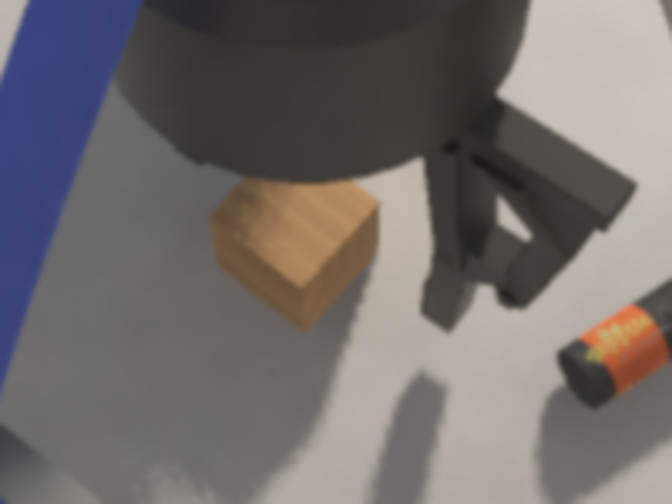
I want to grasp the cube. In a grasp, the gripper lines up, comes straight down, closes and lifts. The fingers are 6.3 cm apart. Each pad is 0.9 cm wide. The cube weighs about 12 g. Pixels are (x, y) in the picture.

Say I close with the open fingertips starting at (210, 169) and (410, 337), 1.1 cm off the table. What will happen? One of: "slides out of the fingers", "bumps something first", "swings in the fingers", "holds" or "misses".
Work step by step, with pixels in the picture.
Way in: clear.
The fingers overlap it by 1.6 cm from their tips.
Width at the pads: 2.7 cm
Once gripped, the pads press on it head-on.
Weight: about 12 g
Center of mass: (296, 234), 0.0 cm horizontally from the middle of where it's gripped
The pads can hold that.
Answer: holds
